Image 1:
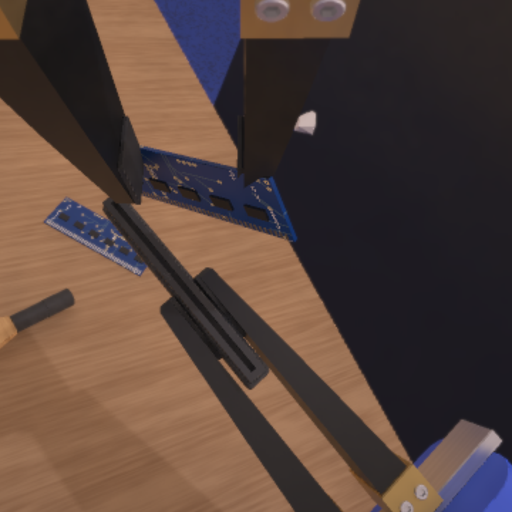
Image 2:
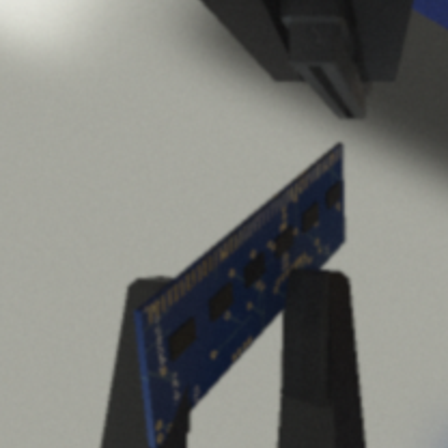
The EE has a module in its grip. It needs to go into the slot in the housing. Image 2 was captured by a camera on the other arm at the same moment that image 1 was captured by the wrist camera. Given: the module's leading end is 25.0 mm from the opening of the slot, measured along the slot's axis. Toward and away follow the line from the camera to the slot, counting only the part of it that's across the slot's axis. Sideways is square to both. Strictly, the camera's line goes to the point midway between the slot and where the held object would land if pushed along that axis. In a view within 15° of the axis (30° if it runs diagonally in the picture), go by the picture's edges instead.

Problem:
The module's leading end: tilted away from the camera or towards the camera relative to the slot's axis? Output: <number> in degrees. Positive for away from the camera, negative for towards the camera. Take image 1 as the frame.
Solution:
-25.1
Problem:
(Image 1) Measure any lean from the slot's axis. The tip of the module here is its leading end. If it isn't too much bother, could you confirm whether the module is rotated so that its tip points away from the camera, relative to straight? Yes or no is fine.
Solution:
No
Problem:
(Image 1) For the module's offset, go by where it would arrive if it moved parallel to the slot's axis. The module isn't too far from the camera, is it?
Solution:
Yes, it is.
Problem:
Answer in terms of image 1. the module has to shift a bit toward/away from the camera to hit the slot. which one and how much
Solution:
toward, 17 mm
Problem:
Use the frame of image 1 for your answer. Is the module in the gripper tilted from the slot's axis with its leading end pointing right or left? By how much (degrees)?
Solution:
9.3° right
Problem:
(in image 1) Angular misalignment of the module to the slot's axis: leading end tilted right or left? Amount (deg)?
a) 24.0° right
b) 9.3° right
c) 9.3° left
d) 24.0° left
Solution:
b
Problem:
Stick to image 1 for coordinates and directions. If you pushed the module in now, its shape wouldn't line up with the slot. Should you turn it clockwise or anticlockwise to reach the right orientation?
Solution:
Turn it clockwise.
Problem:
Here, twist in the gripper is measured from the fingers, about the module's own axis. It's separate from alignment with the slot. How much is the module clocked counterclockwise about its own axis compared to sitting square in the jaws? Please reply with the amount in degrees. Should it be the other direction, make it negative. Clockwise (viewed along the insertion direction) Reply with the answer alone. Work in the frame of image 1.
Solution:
-31.0
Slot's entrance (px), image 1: (178,280)
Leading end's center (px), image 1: (192,209)
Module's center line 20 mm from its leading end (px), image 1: (171,173)
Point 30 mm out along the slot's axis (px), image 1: (169,262)
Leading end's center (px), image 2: (259,209)
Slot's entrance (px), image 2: (336,98)
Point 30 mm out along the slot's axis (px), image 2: (334,232)
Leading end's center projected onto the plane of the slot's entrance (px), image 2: (263,104)
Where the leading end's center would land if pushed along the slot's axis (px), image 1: (196,229)
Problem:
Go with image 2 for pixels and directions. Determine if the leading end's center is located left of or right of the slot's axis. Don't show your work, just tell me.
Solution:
Left
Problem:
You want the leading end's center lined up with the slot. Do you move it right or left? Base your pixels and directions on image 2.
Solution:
Right
